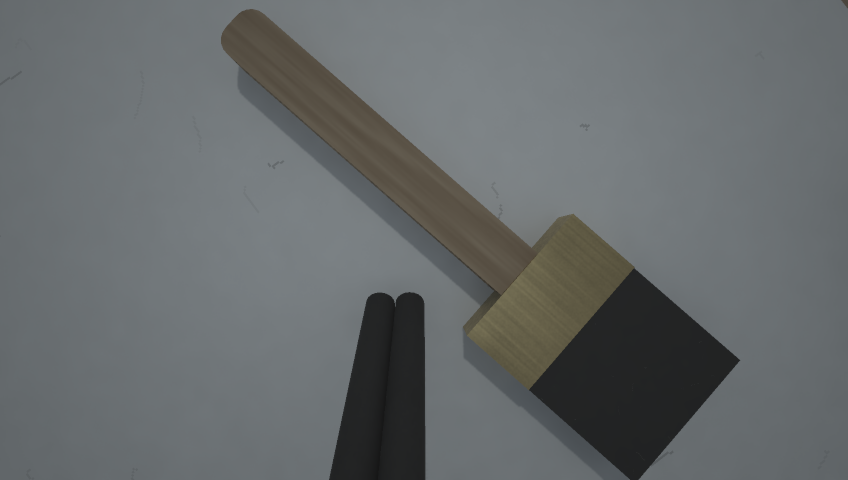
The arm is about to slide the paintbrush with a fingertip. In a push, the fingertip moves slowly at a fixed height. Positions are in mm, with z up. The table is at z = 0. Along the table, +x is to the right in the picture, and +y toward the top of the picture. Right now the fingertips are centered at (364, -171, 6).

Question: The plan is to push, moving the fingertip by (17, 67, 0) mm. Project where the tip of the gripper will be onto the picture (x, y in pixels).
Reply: (445, 120)

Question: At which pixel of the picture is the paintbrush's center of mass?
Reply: (506, 265)

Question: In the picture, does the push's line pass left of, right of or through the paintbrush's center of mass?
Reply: Left of it

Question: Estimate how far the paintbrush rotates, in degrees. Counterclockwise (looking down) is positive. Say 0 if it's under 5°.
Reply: -25
